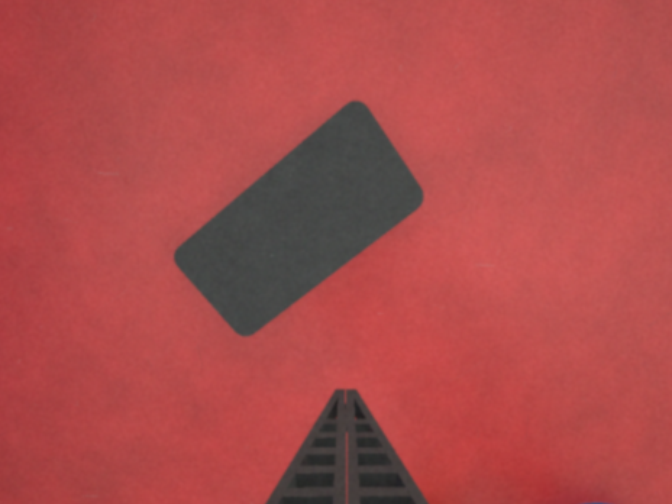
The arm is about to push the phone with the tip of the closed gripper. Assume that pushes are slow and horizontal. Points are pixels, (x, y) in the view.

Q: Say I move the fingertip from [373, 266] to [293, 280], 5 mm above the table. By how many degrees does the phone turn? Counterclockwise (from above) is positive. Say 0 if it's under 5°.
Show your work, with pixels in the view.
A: In the view, it goes mostly left.
The center of mass is at [297, 228].
The push's line passes below the center of mass.
Pushing left, below the center of mass, turns it clockwise.
Answer: -12
